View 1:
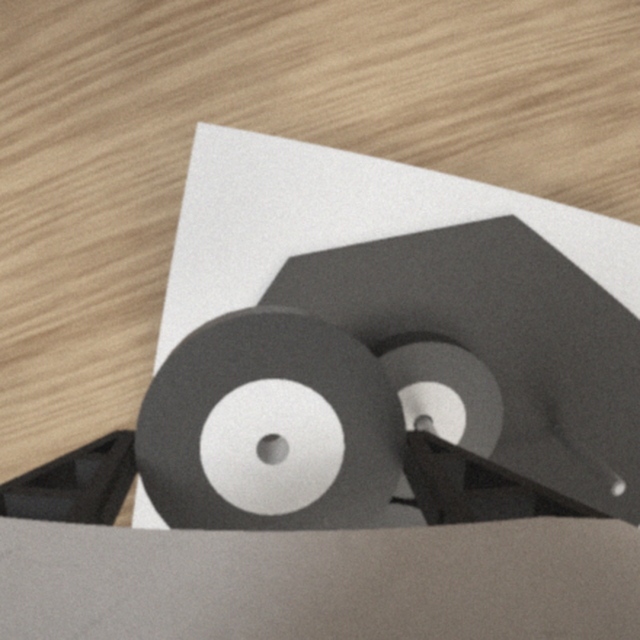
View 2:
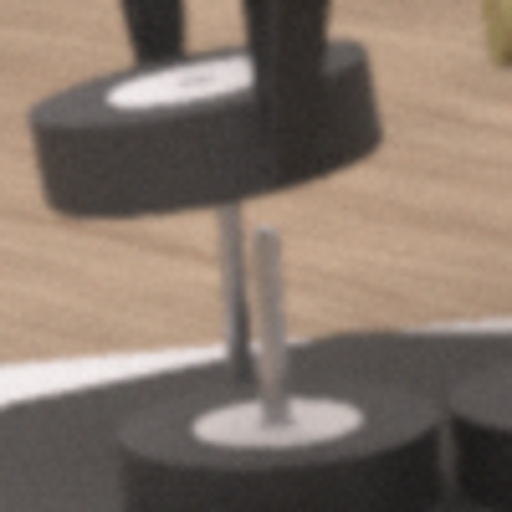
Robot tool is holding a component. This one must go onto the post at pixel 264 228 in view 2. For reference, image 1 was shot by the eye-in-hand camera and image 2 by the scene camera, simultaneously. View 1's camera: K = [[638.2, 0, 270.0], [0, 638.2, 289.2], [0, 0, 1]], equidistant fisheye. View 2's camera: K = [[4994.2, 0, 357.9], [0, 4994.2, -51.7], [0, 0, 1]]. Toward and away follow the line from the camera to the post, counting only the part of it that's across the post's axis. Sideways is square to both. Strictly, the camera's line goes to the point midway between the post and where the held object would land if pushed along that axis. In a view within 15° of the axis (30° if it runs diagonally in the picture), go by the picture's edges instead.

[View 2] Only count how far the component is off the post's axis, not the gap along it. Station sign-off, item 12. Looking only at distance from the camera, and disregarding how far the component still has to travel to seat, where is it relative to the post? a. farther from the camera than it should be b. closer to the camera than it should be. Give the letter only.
b
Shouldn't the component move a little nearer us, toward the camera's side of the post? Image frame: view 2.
No
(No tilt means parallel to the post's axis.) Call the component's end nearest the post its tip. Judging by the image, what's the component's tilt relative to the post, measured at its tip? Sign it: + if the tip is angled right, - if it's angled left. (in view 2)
7°
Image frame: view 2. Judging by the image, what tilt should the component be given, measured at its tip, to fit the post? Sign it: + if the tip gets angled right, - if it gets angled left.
-7°
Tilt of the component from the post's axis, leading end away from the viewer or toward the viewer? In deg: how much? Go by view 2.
toward, 1°
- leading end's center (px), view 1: (268, 427)
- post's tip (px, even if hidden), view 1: (450, 470)
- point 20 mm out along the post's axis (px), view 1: (477, 516)
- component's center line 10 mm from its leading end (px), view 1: (271, 445)
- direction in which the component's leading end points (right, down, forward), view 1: [-0.06, -0.07, 1.00]
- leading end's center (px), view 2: (215, 174)
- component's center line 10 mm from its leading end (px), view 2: (200, 96)
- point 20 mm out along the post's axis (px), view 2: (254, 81)
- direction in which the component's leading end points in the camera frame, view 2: [0.19, 0.97, 0.15]
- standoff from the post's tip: 17 mm
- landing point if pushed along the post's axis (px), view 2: (224, 308)
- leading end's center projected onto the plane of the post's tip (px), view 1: (268, 394)
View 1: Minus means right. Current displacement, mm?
30 mm
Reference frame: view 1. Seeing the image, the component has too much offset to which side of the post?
The left
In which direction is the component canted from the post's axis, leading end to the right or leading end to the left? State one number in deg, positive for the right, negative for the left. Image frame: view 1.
-5
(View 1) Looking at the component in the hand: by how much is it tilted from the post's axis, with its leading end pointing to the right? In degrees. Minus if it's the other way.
-5
